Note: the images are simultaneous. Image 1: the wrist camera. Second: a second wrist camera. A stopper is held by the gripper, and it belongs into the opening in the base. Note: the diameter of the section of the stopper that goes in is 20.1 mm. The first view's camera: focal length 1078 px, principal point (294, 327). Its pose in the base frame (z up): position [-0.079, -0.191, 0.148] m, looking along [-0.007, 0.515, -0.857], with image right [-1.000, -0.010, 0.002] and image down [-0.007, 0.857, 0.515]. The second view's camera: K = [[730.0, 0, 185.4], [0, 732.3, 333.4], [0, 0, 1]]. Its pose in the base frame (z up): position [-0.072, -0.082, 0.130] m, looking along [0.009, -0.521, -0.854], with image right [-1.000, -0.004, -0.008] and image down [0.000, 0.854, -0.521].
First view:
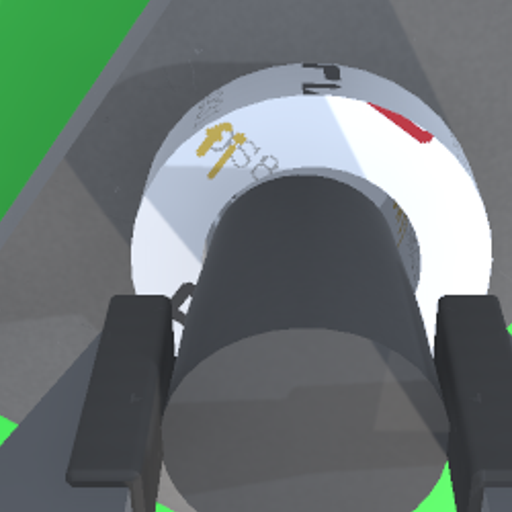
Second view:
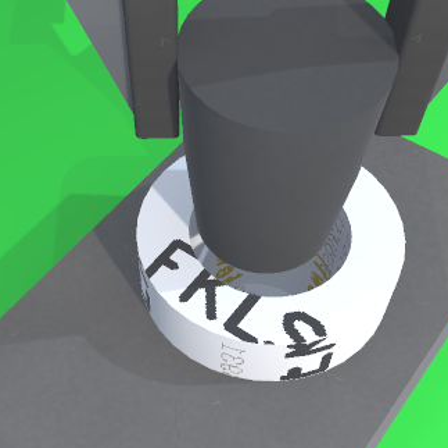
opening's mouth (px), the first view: (311, 268)
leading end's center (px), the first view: (302, 257)
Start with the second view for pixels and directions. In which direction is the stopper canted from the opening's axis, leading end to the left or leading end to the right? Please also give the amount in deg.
1 degree left
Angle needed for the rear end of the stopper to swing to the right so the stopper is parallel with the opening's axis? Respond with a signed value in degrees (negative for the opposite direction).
-1
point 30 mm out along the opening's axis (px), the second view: (299, 22)
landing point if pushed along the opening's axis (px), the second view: (262, 220)
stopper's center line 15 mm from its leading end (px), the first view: (304, 352)
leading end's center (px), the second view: (263, 216)
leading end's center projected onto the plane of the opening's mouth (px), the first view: (302, 253)
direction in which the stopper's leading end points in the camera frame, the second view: [0.01, 0.46, 0.89]
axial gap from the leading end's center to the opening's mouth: 0.8 mm
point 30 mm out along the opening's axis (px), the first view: (317, 465)
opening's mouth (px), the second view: (269, 229)
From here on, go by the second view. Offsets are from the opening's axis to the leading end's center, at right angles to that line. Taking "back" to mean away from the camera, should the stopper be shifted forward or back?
forward
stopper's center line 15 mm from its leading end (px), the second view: (274, 134)
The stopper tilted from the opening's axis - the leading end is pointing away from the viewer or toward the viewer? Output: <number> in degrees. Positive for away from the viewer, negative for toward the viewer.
4
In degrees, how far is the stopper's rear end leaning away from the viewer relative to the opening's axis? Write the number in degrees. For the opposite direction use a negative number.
-4
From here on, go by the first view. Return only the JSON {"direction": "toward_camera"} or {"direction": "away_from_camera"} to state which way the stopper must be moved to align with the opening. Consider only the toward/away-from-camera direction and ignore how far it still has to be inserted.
{"direction": "away_from_camera"}
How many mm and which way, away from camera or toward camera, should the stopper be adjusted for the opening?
1.6 mm away from the camera.
